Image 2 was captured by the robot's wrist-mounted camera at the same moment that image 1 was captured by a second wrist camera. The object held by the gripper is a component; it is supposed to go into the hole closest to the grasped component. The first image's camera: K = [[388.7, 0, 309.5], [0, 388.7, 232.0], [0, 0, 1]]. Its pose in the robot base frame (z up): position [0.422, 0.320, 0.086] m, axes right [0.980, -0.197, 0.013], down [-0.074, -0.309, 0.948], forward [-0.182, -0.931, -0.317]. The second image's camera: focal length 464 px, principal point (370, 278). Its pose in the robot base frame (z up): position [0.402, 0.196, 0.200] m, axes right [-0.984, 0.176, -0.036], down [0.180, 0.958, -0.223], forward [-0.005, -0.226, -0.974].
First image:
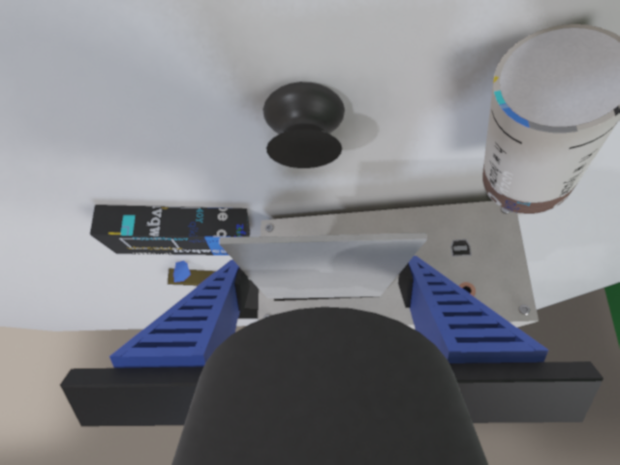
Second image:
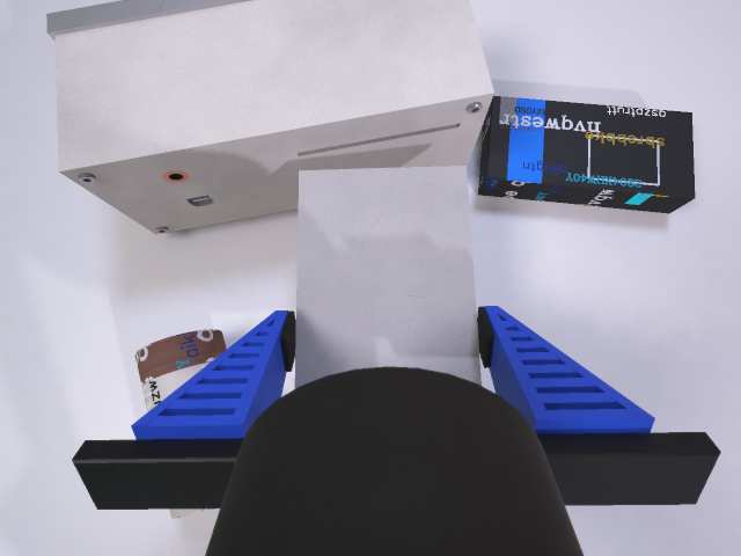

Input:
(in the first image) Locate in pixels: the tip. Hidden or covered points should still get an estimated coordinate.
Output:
(323, 295)
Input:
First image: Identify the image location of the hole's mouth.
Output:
(325, 296)
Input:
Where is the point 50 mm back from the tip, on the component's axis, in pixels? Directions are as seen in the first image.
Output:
(323, 274)
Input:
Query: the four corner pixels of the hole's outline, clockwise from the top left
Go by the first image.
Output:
(273, 296), (379, 291), (379, 296), (273, 301)
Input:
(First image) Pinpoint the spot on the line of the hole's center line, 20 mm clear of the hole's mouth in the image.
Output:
(318, 290)
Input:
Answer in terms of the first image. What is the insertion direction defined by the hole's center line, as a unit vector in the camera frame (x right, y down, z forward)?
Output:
[0.20, 0.31, 0.93]
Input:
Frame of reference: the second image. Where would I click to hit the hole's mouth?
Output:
(378, 140)
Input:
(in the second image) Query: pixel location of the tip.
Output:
(382, 168)
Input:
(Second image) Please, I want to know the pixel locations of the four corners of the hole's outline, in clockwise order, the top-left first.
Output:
(297, 152), (460, 123), (459, 127), (298, 156)
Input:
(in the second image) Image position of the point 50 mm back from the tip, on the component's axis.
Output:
(385, 314)
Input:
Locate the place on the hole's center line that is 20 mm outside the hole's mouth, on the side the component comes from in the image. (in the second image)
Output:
(389, 192)
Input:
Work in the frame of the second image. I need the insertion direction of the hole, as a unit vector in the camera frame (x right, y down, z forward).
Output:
[-0.18, -0.96, 0.23]
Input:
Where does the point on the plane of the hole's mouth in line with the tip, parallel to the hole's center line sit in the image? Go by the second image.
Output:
(376, 138)
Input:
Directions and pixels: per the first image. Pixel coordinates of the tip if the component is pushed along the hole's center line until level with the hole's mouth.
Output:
(327, 298)
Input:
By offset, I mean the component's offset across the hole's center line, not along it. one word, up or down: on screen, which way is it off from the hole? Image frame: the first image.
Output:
down
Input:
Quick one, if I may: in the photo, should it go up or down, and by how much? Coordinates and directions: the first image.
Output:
Up, 1.1 mm
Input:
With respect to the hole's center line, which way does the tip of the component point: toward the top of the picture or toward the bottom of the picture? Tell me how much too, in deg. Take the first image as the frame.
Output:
down, 0.1°
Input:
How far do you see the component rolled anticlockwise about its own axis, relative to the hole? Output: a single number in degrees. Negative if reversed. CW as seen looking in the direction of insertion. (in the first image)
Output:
0.0
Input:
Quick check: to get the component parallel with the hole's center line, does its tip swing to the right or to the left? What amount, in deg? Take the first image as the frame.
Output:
right, 9.2°
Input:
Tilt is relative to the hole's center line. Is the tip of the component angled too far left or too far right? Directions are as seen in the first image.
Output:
Too far left
